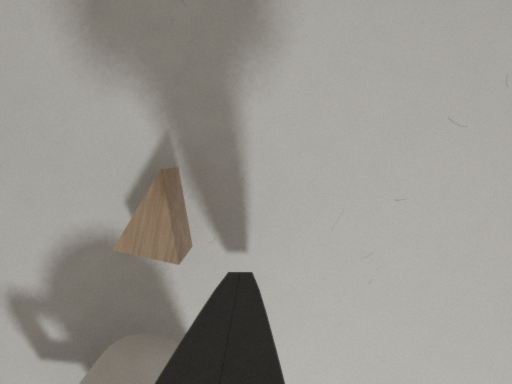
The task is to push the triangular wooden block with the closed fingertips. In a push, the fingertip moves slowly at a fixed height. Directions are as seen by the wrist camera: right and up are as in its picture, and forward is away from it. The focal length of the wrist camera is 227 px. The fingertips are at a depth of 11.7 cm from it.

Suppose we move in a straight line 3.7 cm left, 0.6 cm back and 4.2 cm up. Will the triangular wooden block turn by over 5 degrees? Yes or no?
Yes

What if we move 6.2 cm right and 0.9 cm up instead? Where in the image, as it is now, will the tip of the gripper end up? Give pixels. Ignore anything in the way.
(360, 262)
